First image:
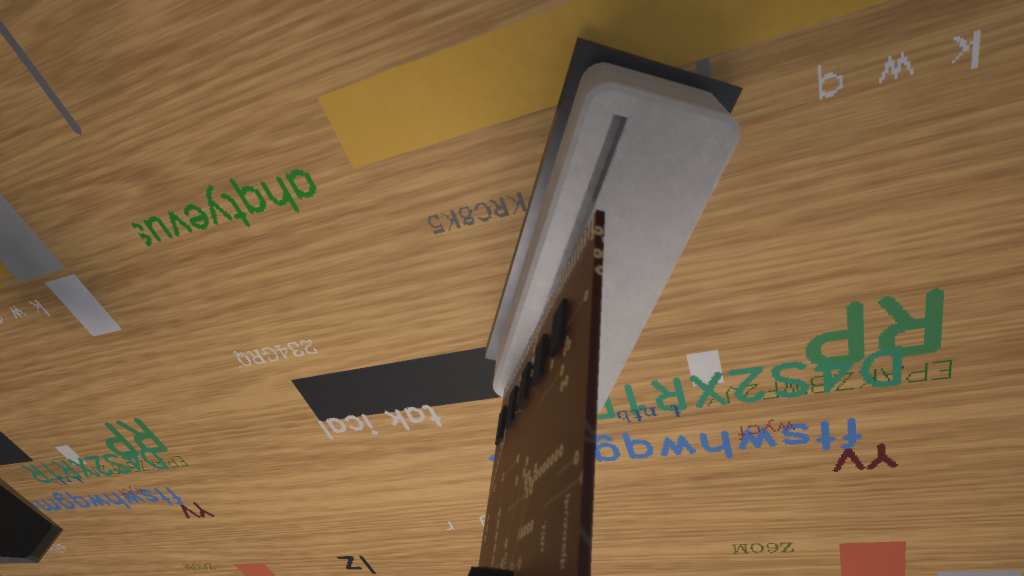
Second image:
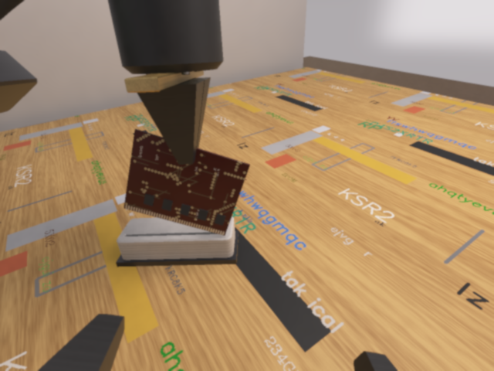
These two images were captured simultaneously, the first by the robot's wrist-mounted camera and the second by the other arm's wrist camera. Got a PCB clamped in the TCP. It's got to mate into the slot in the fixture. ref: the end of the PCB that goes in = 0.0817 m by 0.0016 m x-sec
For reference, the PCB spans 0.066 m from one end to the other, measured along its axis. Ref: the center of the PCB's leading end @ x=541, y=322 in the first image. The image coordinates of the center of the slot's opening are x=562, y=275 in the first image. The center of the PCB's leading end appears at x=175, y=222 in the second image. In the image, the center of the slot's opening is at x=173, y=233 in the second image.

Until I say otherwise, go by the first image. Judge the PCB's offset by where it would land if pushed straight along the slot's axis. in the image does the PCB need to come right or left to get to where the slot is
right
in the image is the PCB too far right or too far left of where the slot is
too far left
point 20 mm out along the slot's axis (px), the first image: x=563, y=324
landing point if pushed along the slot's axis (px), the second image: x=178, y=236
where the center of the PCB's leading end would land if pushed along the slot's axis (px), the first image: x=542, y=287
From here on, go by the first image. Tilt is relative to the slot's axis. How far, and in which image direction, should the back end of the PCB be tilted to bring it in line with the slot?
4° to the right
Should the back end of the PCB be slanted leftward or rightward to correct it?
It should be slanted rightward.
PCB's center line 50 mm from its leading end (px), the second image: x=189, y=167
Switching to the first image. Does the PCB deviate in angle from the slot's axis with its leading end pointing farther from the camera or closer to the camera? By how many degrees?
closer, 20°
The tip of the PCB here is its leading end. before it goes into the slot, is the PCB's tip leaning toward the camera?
yes
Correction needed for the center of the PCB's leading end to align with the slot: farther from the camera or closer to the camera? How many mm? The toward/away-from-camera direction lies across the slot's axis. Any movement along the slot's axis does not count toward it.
closer, 3.8 mm
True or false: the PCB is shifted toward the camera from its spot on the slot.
False
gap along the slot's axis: 14.6 mm
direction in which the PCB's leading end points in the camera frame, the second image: [-0.31, 0.84, 0.44]
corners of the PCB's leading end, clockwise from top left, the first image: x=592, y=215, x=601, y=217, x=511, y=386, x=505, y=385
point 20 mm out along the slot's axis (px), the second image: x=169, y=213
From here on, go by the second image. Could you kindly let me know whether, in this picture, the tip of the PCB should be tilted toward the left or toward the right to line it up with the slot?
The tip should be tilted toward the right.
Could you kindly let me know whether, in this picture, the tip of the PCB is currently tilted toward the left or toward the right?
The tip is tilted toward the left.
